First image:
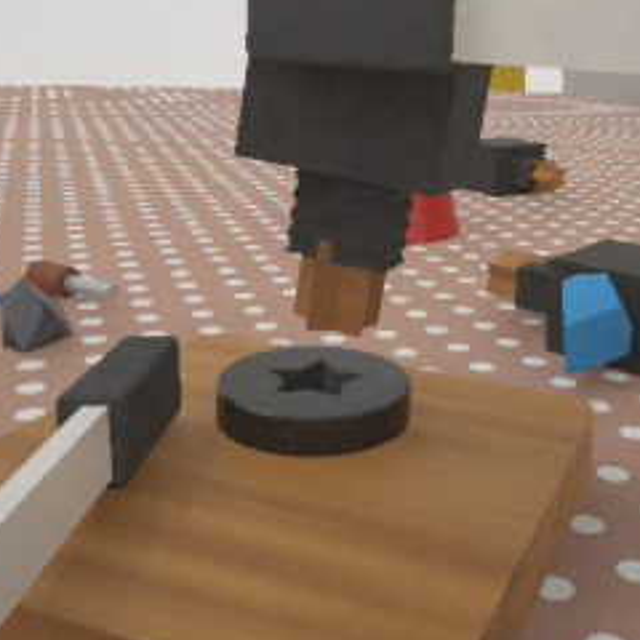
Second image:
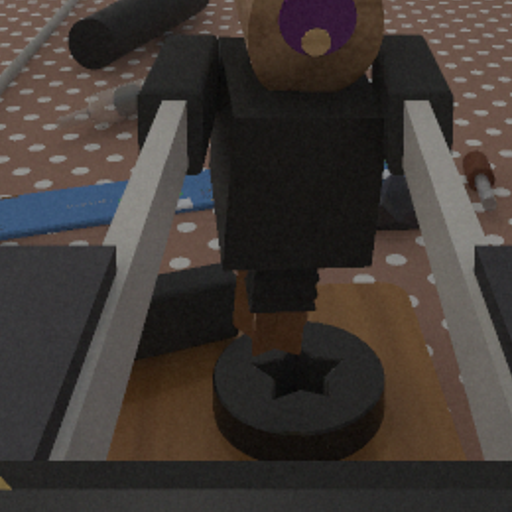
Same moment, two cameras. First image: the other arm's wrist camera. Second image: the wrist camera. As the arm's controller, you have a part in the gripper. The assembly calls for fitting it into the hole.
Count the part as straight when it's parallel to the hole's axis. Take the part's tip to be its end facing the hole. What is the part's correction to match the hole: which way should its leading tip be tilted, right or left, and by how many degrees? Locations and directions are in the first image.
Right, 7 degrees
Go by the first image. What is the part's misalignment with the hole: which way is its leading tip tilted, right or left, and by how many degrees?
Left, 7 degrees
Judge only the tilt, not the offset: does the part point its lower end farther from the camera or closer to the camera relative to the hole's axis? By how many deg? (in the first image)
closer, 2°
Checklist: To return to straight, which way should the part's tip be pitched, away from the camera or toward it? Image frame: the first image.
The tip should be pitched 2° away from the camera.
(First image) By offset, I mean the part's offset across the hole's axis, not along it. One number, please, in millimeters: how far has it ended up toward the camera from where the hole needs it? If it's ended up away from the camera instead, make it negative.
+7.2 mm
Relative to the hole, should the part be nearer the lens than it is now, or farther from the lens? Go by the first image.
Farther
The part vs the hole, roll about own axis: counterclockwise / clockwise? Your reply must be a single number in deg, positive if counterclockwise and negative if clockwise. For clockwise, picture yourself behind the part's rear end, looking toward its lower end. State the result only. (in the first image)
5
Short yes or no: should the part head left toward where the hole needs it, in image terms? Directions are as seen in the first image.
Yes
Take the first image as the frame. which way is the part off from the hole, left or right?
right
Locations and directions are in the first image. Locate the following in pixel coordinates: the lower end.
(334, 323)
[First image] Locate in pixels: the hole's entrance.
(314, 377)
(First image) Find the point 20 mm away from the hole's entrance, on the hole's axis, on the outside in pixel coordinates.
(317, 258)
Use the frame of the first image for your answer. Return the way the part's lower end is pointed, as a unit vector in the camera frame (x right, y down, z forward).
[-0.17, 0.97, 0.16]
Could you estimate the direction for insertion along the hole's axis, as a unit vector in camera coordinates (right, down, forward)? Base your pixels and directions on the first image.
[-0.04, 0.98, 0.20]
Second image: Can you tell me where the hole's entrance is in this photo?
(298, 371)
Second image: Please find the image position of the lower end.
(271, 333)
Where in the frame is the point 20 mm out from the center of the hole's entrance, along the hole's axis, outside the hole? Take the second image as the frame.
(298, 269)
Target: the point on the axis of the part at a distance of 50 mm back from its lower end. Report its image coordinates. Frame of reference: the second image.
(297, 68)
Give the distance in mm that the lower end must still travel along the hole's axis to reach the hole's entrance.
11.6 mm
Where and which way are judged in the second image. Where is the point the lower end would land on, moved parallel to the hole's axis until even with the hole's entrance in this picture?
(272, 393)
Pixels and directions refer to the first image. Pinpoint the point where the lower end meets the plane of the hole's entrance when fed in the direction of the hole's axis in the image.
(332, 395)
